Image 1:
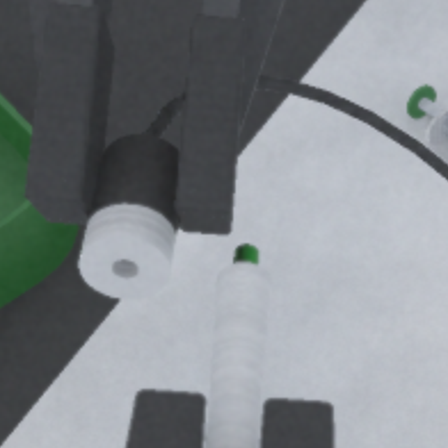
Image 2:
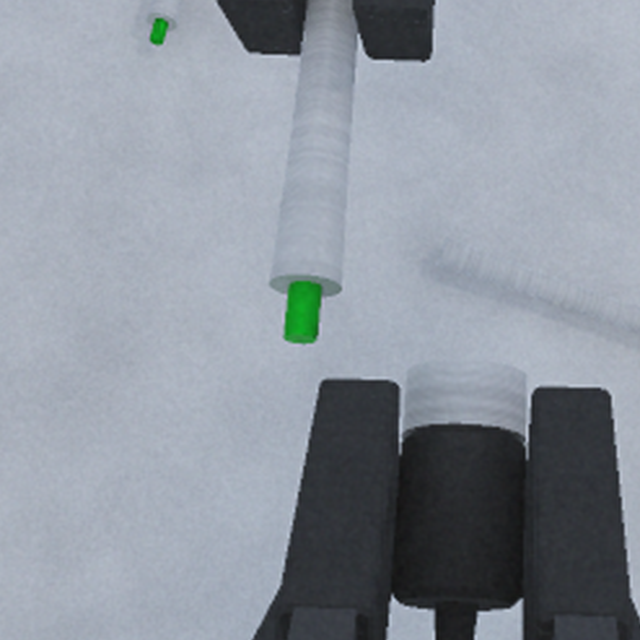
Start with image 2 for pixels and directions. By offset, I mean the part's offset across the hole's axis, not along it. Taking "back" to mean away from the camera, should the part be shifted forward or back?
back

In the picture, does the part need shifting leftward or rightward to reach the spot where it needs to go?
It needs shifting rightward.

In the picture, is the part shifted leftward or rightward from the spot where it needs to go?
It's shifted leftward.
